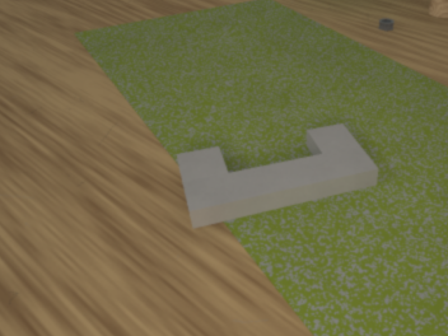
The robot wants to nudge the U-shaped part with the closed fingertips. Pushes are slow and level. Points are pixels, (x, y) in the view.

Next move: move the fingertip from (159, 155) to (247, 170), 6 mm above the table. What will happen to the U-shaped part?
It slides, and turns counterclockwise by about 15° (seen from above).
